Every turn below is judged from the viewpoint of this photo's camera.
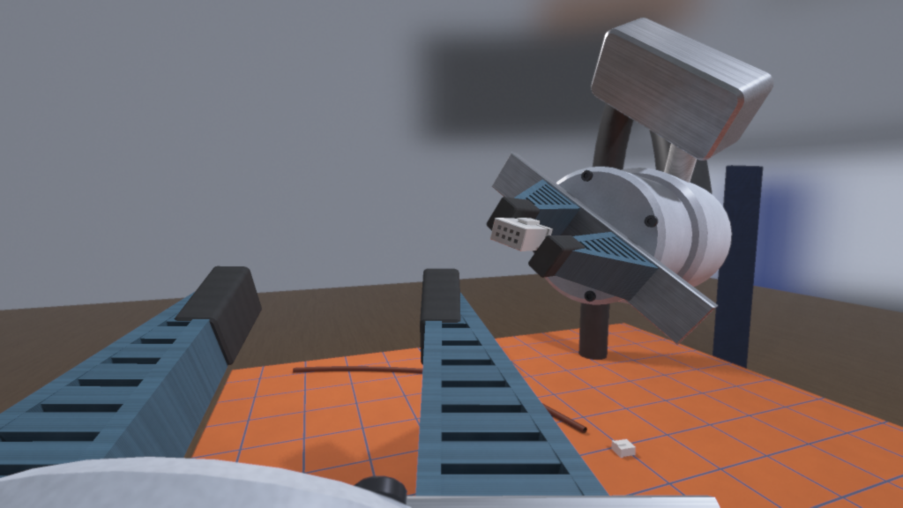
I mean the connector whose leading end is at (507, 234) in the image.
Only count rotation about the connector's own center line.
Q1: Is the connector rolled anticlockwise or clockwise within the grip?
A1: Anticlockwise
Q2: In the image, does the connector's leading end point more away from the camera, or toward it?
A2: Toward
